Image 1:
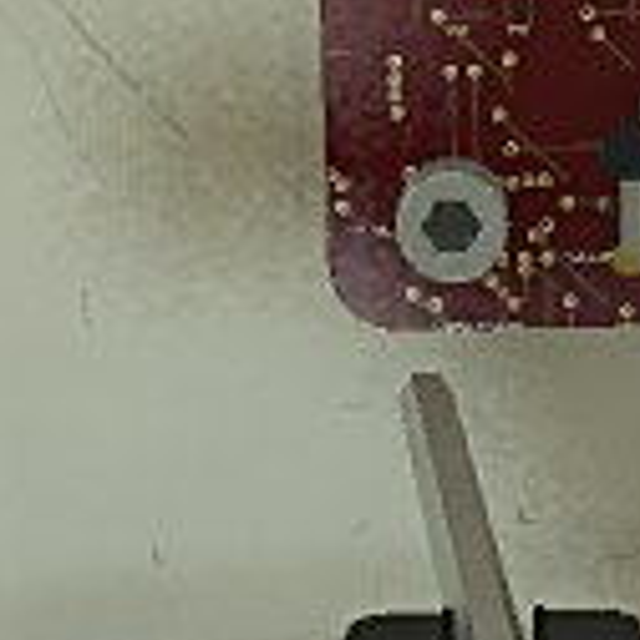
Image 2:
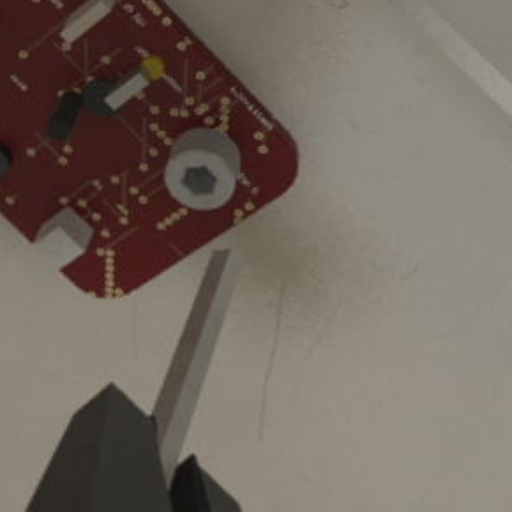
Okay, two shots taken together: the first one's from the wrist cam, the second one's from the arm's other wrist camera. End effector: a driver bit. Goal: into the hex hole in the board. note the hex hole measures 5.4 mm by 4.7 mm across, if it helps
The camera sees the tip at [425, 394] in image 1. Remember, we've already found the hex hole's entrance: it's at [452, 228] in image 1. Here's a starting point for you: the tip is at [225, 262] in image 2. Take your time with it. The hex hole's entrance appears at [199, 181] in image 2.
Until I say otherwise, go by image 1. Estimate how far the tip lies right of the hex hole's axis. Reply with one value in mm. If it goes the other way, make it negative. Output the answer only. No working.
-1.0

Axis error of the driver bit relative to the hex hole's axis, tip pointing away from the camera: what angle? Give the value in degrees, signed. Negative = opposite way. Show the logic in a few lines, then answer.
Tip at [425, 394]
30 mm back along its center line: [468, 567]
If it were straight, that would be at [409, 539]
The difference has a component of 24.2 px away from the camera
At about 14.35 px/mm, that's 24.2 / 14.35 = 1.7 mm
Its back end leans asin(1.7 / 30) = 3° that way, so its tip points towards the camera
So: -3

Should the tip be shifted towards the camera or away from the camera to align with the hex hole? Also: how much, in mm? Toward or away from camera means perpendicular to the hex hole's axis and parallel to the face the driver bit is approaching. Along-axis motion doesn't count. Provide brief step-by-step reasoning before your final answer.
Image 1: tip at [425, 394], hex hole at [452, 228]
Image 2: tip at [225, 262], hex hole at [199, 181]
Let g be the gap along the axis, d the offset away from image 1's camera, and s the offset to the right in image 1
s ≈ -1.0 mm
In image 1 it looks 13.5 mm out along the axis: 0.24 g + 0.97 d + 0.01 s = 13.5
In image 2 it looks 8.7 mm out along the axis: 0.58 g - 0.62 d - 0.53 s = 8.7
Solving: g = 22.9 mm, d = 8.3 mm
So: 8.3 mm towards

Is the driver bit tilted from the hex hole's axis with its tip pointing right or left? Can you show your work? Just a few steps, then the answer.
Tip at [425, 394]
30 mm back along its center line: [468, 567]
If it were straight, that would be at [409, 539]
The difference has a component of 61.4 px right
At about 14.9 px/mm, that's 61.4 / 14.9 = 4.1 mm
Its back end leans asin(4.1 / 30) = 8° that way, so its tip points left
So: Left
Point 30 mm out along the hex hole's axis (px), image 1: [443, 323]
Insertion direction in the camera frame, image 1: [0.01, -0.08, 1.00]
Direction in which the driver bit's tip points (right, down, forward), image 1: [-0.12, -0.15, 0.98]
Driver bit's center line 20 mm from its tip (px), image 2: [194, 351]
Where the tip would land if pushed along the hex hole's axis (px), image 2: [248, 163]
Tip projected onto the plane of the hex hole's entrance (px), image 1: [433, 313]

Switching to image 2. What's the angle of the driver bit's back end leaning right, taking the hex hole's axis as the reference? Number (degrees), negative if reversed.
-4

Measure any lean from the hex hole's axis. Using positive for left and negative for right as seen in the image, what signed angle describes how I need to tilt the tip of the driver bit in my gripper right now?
4°
